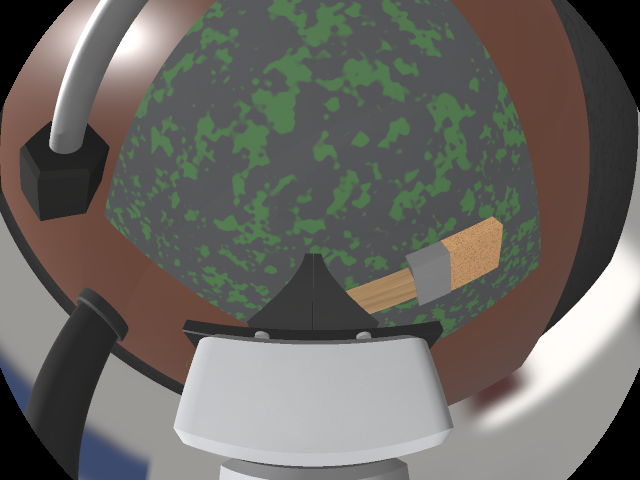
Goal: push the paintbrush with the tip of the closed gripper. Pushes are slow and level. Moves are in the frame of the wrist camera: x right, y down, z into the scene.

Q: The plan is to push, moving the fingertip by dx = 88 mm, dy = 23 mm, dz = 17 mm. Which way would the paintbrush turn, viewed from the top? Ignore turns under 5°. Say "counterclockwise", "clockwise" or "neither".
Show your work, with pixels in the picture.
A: The push goes from (313, 257) to (435, 285).
In the picture, it goes mostly right.
The center of mass is at (412, 282).
The push's line passes through the center of mass.
Pushing right, through the center of mass, slides it with almost no turn.
Answer: neither
